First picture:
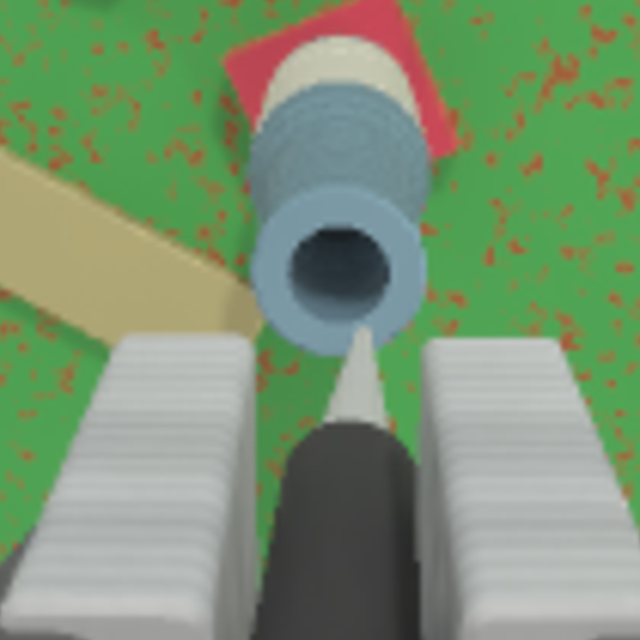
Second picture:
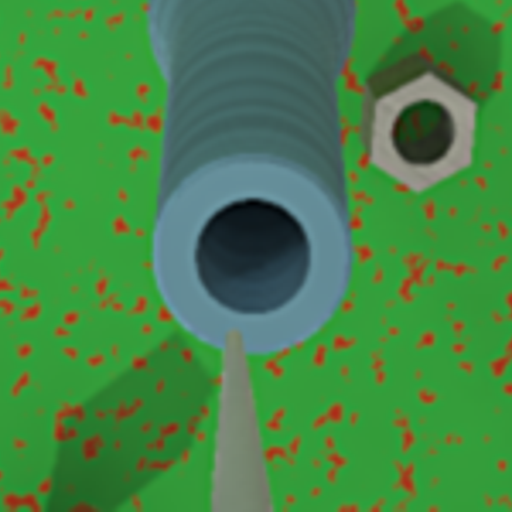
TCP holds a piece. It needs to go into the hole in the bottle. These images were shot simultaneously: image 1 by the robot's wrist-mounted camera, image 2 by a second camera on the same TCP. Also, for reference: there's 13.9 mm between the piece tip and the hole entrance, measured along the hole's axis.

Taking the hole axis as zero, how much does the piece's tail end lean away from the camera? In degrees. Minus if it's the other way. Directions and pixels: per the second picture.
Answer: 1

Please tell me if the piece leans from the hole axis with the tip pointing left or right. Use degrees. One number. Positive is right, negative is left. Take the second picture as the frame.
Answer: -2

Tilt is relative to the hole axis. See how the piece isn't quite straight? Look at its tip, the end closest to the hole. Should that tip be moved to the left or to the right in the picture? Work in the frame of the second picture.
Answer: Right

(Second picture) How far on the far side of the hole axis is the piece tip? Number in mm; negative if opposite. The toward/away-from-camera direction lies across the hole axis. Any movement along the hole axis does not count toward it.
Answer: -1.8
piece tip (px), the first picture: (363, 333)
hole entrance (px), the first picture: (338, 275)
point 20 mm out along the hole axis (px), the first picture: (338, 341)
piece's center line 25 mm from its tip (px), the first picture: (354, 441)
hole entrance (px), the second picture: (252, 256)
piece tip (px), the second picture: (233, 337)
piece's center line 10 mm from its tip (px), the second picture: (238, 429)
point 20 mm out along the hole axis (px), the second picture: (253, 417)
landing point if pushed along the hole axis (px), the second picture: (235, 232)
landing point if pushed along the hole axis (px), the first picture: (361, 287)

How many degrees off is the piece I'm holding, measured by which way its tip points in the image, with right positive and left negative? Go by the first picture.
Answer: 2°
